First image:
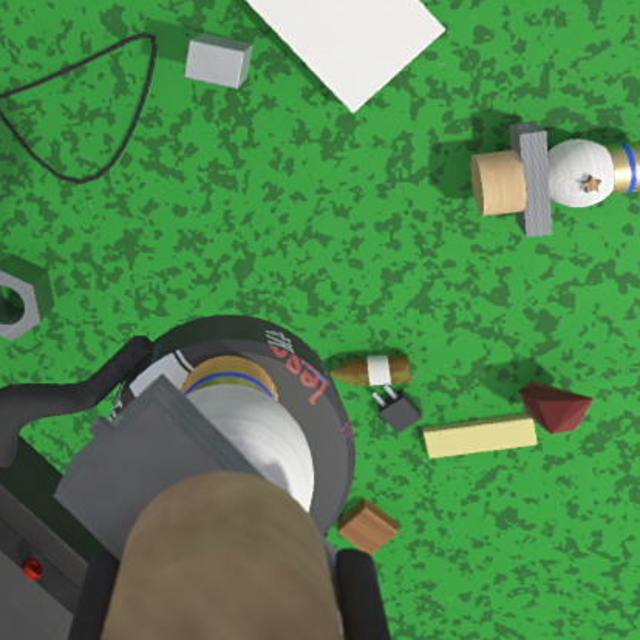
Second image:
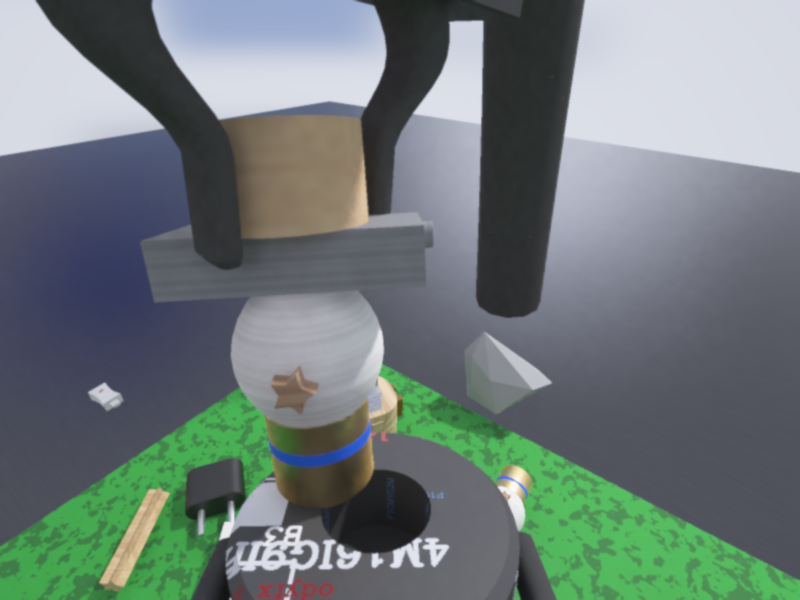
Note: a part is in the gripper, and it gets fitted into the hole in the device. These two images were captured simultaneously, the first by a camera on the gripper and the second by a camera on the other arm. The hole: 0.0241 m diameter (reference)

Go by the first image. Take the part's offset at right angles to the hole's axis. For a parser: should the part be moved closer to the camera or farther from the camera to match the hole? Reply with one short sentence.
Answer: It should be moved farther from the camera.
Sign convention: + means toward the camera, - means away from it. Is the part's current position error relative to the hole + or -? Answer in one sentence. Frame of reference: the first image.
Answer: The error is +.
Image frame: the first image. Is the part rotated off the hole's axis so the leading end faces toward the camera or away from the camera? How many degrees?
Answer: away, 3°
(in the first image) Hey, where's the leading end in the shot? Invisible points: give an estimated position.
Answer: (228, 402)
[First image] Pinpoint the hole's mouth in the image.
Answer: (234, 464)
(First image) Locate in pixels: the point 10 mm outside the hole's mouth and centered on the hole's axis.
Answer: (235, 488)
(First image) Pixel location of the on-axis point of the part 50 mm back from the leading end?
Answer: (225, 530)
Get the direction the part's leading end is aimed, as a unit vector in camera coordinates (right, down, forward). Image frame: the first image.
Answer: [-0.02, -0.07, 1.00]
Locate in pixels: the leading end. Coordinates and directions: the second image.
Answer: (326, 473)
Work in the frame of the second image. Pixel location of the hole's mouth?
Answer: (376, 506)
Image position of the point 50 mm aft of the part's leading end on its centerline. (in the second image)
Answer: (300, 271)
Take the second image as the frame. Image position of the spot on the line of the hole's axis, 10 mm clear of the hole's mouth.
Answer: (375, 468)
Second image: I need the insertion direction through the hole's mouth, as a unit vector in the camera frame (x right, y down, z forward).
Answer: [0.00, 0.95, 0.31]
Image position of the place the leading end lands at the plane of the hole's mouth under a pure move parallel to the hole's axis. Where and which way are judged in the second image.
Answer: (326, 476)
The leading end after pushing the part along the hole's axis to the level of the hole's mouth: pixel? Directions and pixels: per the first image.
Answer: (228, 401)
